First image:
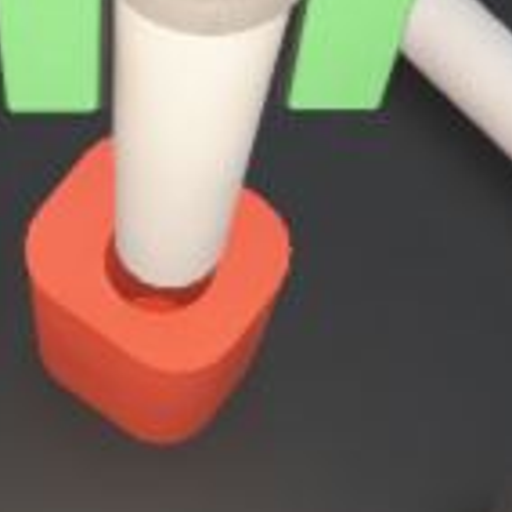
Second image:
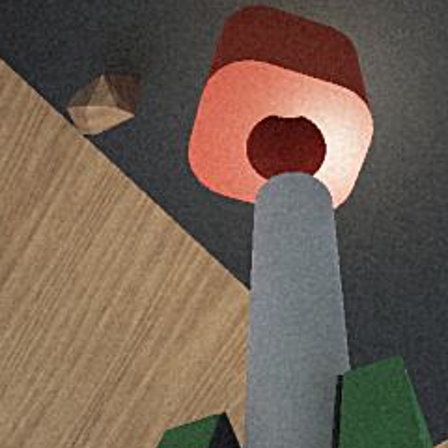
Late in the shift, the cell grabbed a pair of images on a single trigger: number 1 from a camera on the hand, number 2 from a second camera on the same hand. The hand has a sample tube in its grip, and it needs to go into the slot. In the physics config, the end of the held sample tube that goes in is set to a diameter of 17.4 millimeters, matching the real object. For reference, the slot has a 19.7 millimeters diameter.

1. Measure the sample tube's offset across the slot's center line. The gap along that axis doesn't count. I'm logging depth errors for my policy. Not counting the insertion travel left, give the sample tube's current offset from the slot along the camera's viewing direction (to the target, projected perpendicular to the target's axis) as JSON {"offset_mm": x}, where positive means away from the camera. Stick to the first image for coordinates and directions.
{"offset_mm": -4.1}
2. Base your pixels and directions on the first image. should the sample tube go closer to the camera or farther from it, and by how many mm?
farther from the camera, 4.1 mm
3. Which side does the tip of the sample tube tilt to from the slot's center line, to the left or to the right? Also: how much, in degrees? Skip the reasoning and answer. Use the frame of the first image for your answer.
0°
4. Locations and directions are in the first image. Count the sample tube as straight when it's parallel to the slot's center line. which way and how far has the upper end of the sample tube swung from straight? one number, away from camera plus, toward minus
-6°
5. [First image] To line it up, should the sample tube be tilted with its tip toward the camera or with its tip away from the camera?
Tilt it 6° with its tip toward the camera.
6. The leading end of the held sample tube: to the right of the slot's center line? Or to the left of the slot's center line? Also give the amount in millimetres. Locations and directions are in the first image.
Right, 1.0 mm
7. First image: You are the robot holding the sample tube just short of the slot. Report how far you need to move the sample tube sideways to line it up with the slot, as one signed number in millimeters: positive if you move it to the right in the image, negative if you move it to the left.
-1.0 mm
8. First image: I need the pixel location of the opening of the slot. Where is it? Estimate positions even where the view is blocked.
[160, 259]
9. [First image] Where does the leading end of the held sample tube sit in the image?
[169, 235]
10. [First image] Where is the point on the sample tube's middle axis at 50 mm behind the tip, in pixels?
[188, 97]
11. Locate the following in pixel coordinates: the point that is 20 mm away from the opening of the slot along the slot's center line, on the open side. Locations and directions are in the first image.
[167, 209]
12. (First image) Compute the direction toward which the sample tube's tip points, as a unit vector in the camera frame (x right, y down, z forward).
[0.06, 0.15, 0.99]
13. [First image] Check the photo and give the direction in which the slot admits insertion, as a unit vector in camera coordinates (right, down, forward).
[0.04, 0.25, 0.97]
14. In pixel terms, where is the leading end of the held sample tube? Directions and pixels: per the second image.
[293, 202]
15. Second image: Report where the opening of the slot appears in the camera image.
[286, 149]
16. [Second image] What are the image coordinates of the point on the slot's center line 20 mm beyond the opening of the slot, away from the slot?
[285, 188]
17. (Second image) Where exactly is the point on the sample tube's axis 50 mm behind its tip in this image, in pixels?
[298, 374]
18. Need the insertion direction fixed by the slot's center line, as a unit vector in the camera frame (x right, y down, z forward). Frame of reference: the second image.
[-0.10, -0.50, 0.86]
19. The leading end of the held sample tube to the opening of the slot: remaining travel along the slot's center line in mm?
19.3 mm
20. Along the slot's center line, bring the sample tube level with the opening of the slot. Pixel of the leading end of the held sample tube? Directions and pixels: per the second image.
[294, 163]
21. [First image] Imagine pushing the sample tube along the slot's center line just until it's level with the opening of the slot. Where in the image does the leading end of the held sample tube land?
[163, 282]
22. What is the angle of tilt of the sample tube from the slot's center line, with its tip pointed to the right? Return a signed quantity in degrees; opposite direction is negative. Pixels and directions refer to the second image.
-1
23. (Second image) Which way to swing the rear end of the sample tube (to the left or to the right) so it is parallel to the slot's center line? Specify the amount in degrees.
Left, 1°
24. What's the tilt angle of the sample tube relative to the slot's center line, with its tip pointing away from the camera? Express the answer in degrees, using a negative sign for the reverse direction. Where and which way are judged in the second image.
-6
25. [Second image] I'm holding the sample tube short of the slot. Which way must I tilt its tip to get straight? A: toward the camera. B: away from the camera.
B
